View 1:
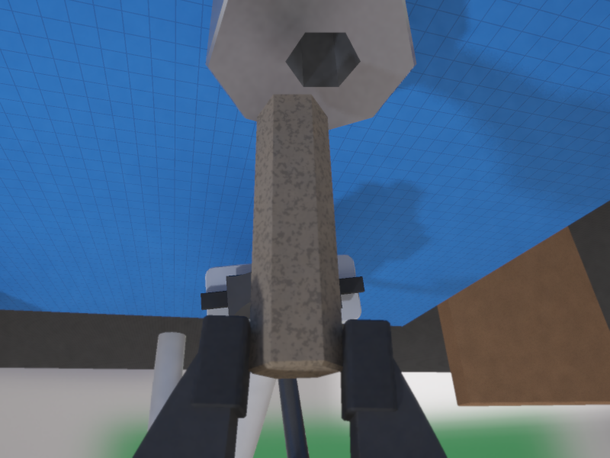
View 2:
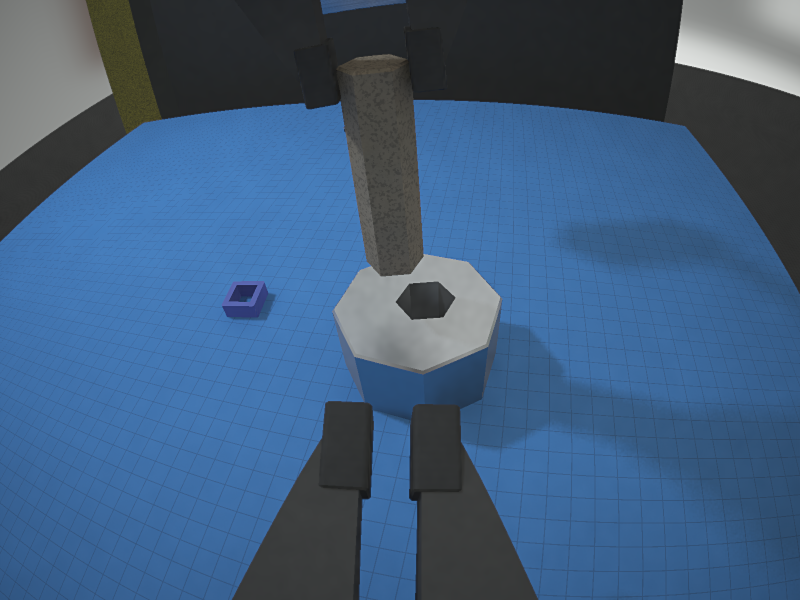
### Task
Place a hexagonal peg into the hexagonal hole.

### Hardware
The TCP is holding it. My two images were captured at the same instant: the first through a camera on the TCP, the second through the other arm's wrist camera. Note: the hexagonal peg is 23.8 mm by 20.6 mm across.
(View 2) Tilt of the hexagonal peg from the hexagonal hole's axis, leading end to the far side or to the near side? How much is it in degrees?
far side, 1°
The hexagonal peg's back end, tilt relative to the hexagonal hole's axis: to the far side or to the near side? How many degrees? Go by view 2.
near side, 1°
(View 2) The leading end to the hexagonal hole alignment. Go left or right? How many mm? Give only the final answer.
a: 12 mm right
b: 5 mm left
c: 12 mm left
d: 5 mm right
a
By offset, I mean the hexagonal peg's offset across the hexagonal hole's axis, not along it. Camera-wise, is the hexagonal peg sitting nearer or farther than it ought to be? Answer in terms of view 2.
nearer
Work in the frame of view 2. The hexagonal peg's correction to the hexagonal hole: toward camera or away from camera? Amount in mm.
Away from camera, 1 mm.
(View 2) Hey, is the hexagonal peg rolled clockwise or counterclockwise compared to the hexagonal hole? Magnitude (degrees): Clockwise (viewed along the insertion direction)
0°
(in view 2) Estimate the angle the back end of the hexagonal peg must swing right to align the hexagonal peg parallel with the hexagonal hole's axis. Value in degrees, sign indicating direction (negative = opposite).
1
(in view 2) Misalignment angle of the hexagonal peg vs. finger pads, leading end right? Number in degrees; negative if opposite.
-3
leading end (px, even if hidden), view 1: (292, 114)
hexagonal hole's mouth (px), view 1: (323, 61)
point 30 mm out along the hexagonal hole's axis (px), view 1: (328, 123)
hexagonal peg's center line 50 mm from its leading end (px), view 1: (294, 249)
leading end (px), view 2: (395, 260)
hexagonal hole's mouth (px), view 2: (425, 299)
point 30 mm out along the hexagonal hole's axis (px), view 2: (423, 247)
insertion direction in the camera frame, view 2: [0.07, 0.72, 0.69]
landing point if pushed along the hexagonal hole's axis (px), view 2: (399, 303)
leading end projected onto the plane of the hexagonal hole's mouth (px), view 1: (290, 64)
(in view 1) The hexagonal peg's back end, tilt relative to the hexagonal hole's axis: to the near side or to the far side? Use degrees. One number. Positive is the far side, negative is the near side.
1
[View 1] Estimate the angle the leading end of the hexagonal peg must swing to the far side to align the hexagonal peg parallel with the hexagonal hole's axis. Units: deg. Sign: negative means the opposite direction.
1
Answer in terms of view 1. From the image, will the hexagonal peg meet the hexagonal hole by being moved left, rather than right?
No
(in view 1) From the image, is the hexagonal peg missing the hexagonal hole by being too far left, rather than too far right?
Yes
